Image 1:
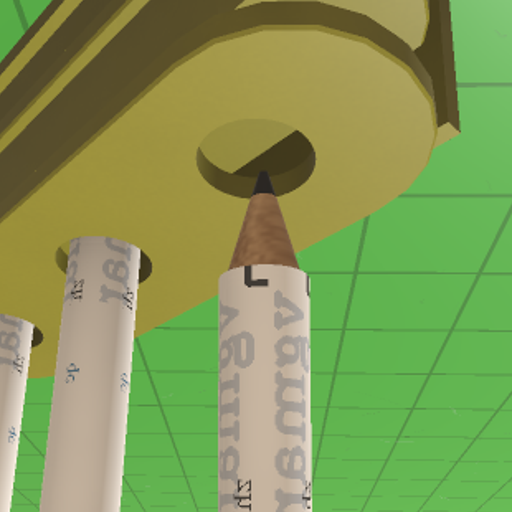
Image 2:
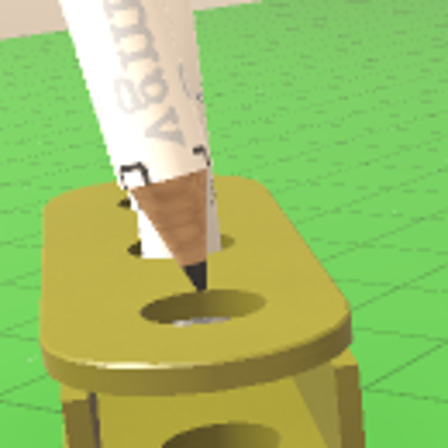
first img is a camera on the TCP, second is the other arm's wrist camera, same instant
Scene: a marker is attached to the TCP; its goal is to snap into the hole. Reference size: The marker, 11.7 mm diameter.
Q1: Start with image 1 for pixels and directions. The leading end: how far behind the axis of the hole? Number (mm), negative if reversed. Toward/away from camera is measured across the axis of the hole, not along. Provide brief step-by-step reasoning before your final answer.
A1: Image 1: leading end at (263, 172), hole at (255, 161)
Image 2: leading end at (202, 290), hole at (203, 306)
Let g be the gap along the axis, d the offset away from image 1's camera, and s the offset to the right in image 1
s ≈ 1.1 mm
In image 1 it looks 1.3 mm out along the axis: 0.78 g + 0.63 d = 1.3
In image 2 it looks 0.1 mm across the axis (right is positive): -0.74 d - 0.68 s = 0.1
Solving: g = 2.6 mm, d = -1.1 mm
Answer: -1.1
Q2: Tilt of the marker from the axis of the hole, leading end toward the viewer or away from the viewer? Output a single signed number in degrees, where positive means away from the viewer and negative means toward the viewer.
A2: -12
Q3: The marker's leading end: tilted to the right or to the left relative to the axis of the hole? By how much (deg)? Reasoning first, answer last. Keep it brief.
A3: Leading end at (263, 172)
30 mm back along its center line: (264, 396)
If it were straight, that would be at (259, 381)
The difference has a component of 5.7 px to the right
At about 8.1 px/mm, that's 5.7 / 8.1 = 0.7 mm
Its tail end leans asin(0.7 / 30) = 1° that way, so its leading end points to the left
Answer: 1° left
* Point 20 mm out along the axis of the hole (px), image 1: (252, 292)
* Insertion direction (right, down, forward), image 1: [0.03, -0.94, 0.33]
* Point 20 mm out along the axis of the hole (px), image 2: (184, 151)
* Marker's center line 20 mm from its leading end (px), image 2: (153, 134)
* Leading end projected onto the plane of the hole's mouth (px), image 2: (204, 309)
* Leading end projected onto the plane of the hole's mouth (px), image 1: (263, 156)
